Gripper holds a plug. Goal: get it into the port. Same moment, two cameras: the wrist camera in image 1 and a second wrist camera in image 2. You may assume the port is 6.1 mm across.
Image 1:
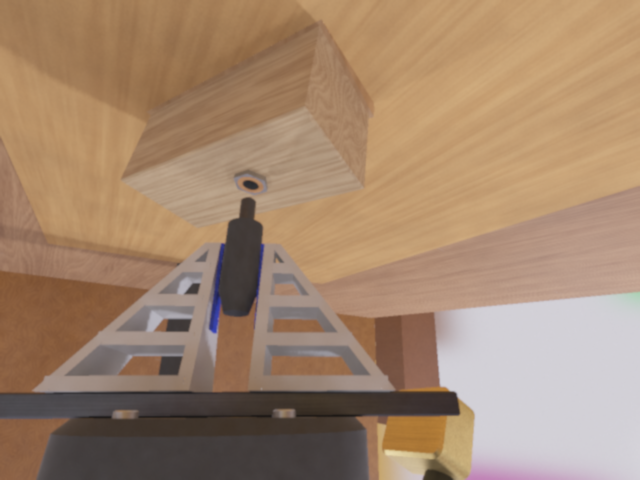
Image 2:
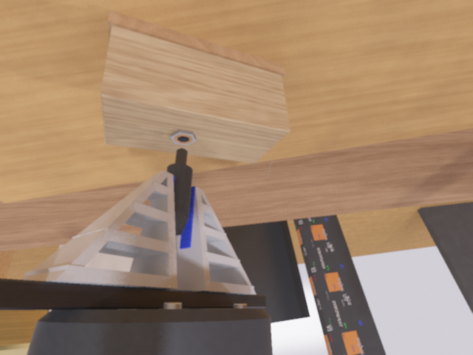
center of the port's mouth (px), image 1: (250, 185)
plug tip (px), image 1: (248, 199)
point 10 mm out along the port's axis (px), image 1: (244, 207)
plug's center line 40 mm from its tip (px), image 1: (236, 308)
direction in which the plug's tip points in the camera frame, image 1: [-0.01, -0.89, 0.46]
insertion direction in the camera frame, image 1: [0.11, -0.88, 0.46]
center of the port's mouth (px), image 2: (183, 139)
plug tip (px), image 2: (182, 150)
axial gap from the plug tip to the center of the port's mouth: 6.5 mm
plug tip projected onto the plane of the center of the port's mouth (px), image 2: (182, 138)
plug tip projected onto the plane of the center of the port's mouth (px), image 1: (252, 185)

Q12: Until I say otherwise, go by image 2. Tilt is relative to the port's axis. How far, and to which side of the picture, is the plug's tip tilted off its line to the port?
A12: 4.5° to the right

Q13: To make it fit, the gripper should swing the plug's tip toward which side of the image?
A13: Left

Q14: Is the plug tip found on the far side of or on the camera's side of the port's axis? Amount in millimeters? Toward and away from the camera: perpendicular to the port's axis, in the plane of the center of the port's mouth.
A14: camera's side, 0.5 mm

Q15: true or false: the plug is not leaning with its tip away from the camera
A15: false

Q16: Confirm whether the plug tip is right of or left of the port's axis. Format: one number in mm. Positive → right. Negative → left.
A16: -0.5
